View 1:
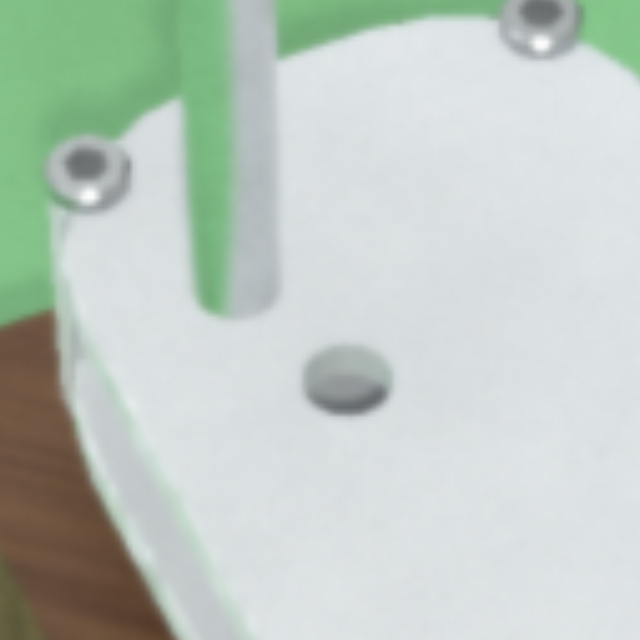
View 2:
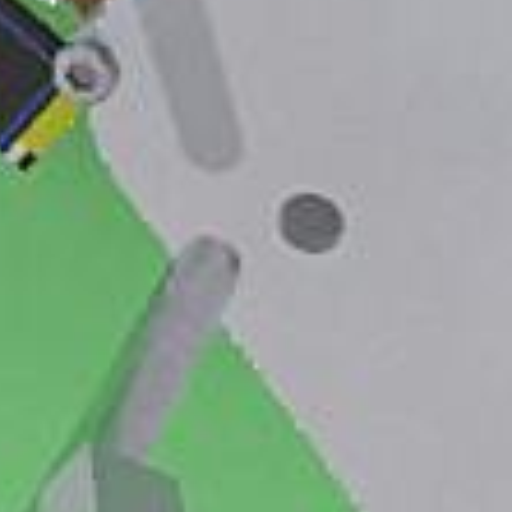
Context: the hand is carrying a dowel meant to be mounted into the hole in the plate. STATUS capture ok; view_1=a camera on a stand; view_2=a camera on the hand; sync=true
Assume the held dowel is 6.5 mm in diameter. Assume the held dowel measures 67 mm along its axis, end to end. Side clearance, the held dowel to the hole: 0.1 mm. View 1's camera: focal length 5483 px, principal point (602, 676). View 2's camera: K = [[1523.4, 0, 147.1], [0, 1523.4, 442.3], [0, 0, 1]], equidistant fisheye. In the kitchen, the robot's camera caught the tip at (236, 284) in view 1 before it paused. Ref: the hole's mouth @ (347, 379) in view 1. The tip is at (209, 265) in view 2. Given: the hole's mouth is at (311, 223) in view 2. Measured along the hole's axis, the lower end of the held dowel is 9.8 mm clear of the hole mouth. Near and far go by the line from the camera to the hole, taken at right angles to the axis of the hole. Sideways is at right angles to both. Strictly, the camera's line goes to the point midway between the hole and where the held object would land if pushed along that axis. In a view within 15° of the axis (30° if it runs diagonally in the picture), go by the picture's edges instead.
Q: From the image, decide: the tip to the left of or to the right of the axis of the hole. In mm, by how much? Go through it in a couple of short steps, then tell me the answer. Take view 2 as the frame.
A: Tip at (209, 265), hole at (311, 223)
Gap along the axis ≈ 9.8 mm
Pushed straight in, it lands at (234, 220)
Its miss has a component of 70.0 px left
Scale that way ≈ 10.03 px/mm
Offset = 70.0 / 10.03 = 7.0 mm
Final answer: left, 7.0 mm
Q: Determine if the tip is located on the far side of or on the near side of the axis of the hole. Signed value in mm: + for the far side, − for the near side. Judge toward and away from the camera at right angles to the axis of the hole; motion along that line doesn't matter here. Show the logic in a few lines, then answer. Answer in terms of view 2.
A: View 2: tip at (209, 265), hole at (311, 223)
View 1: tip at (236, 284), hole at (347, 379)
Let g be the gap along the axis, d the offset away from view 2's camera, and s the offset to the right in view 2
s ≈ -7.0 mm
In view 2 it looks 7.7 mm out along the axis: 0.49 g + 0.87 d + 0.04 s = 7.7
In view 1 it looks 6.8 mm out along the axis: 0.62 g - 0.65 d - 0.45 s = 6.8
Solving: g = 9.7 mm, d = 3.7 mm
Final answer: 3.7
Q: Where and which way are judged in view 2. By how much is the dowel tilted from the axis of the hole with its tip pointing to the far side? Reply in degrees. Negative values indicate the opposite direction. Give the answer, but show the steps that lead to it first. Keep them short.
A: If it were straight, the dowel would be seen about 32° from end-on
It's seen about 32° from end-on
Its back end leans 32 - 32 = 0°
Final answer: 0
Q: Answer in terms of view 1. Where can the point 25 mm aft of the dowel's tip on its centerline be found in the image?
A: (228, 50)
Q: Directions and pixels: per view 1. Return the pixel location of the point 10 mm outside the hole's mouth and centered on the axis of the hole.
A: (346, 293)
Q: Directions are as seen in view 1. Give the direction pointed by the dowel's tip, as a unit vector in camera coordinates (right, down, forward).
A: [-0.03, 0.57, 0.82]
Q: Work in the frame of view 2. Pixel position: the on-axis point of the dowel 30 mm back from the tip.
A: (111, 443)
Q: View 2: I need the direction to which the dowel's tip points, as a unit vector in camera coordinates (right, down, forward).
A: [0.29, -0.56, 0.77]
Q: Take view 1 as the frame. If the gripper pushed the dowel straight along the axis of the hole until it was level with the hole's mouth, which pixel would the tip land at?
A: (238, 369)
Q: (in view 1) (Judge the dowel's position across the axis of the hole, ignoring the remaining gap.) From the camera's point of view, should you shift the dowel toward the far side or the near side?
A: The near side
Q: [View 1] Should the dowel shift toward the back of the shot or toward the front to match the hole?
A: Toward the front
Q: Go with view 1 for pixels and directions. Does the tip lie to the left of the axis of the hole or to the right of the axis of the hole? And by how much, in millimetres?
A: left, 7.8 mm
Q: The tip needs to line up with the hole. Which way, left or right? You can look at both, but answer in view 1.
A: right
